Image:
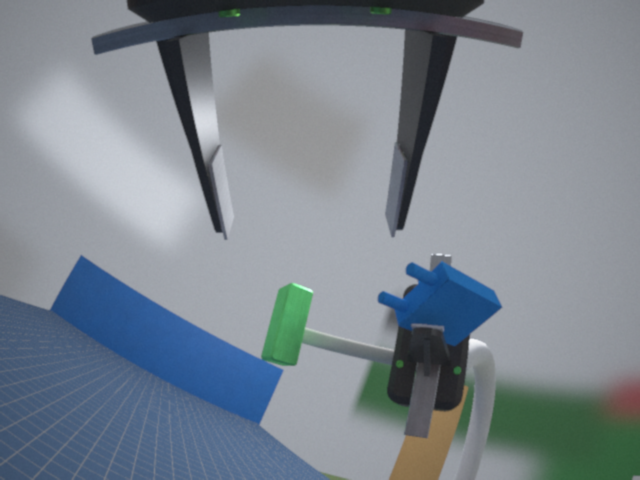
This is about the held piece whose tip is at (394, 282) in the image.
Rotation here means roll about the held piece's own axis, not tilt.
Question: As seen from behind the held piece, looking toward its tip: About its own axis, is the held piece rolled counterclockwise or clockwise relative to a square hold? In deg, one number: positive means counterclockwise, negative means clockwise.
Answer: -29
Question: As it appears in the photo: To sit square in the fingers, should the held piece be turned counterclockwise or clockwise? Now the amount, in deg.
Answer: Clockwise, 29°
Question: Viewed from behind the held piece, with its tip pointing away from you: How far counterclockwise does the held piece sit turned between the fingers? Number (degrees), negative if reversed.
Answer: -29
